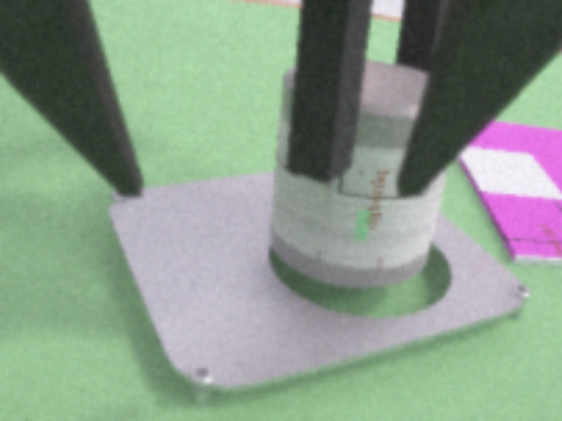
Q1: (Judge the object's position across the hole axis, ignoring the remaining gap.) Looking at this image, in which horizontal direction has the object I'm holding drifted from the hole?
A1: To the left.
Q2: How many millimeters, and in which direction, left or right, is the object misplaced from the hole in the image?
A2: 5 mm, left
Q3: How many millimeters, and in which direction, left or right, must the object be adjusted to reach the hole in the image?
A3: 5 mm, right
